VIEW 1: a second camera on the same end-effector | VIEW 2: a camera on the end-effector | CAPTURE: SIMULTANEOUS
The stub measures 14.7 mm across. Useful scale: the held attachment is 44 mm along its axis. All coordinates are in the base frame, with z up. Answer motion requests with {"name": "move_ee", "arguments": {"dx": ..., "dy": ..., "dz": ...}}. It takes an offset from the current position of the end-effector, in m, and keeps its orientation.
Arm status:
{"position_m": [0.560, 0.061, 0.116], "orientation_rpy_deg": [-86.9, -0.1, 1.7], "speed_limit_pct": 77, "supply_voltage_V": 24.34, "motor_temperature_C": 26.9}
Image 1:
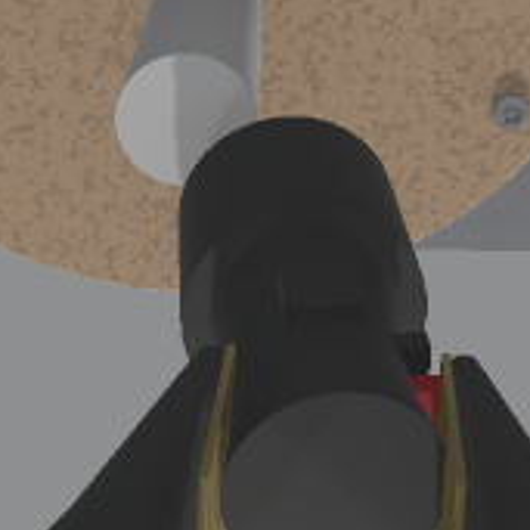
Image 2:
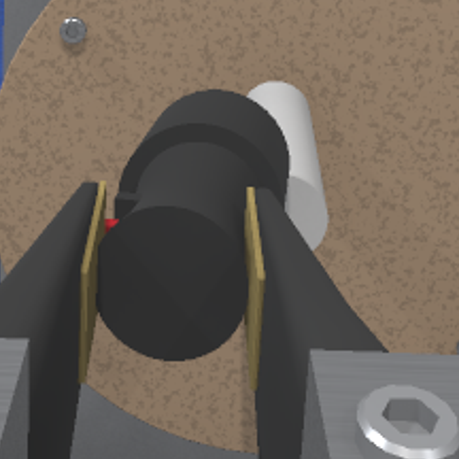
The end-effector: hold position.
{"name": "move_ee", "arguments": {"dx": 0.000, "dy": 0.000, "dz": 0.000}}

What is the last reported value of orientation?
[-86.9, -0.1, 1.7]
